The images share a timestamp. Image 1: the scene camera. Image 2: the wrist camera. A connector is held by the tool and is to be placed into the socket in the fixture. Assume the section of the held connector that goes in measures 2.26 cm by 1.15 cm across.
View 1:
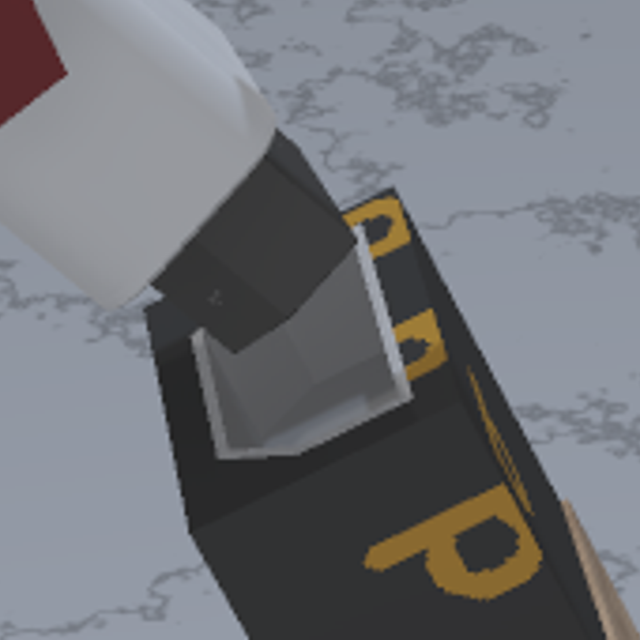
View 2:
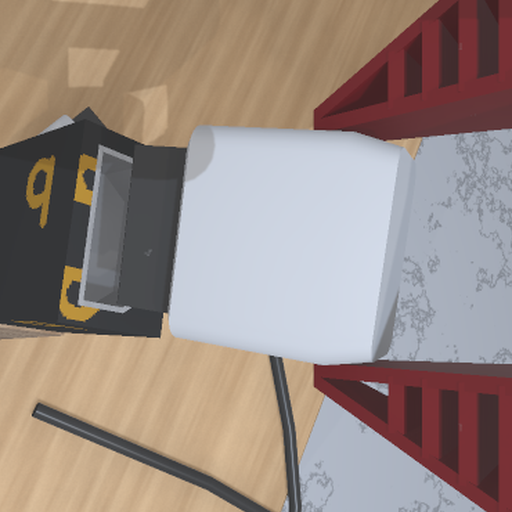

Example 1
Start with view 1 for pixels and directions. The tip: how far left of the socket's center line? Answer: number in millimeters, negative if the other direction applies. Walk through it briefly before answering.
Tip at [273, 256], socket at [295, 352]
Gap along the axis ≈ 7.4 mm
Pushed straight in, it lands at [318, 340]
Its miss has a component of 26.1 px right
Scale that way ≈ 14.69 px/mm
Offset = 26.1 / 14.69 = 1.8 mm
=> -1.8
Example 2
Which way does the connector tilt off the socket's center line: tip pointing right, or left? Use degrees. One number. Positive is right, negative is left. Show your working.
Tip at [273, 256]
10 mm back along its center line: [165, 166]
If it were straight, that would be at [210, 141]
The difference has a component of 51.2 px left
At about 14.96 px/mm, that's 51.2 / 14.96 = 3.4 mm
Its back end leans asin(3.4 / 10) = 20° that way, so its tip points right
=> 20
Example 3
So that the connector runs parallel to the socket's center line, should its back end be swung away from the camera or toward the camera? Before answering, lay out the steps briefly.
If it were straight, the connector would be seen about 62° from end-on
It's seen about 71° from end-on
Its back end leans 71 - 62 = 9° away from the camera, so its tip points toward the camera
=> Toward
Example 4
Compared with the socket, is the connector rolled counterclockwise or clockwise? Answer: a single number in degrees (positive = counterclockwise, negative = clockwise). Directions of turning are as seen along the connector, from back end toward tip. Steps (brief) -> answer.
Across its tip, its midline runs from [216, 319] to [329, 193]
Matched to the socket, that would run from [215, 315] to [331, 197]
So it's rolled about 9° counterclockwise
=> 9
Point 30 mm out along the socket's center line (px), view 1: [105, 4]
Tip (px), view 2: [145, 228]
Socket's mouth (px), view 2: [125, 234]
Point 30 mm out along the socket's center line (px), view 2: [270, 216]
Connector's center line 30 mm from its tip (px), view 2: [341, 251]
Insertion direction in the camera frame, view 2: [-0.73, 0.00, 0.68]
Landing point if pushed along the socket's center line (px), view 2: [115, 232]
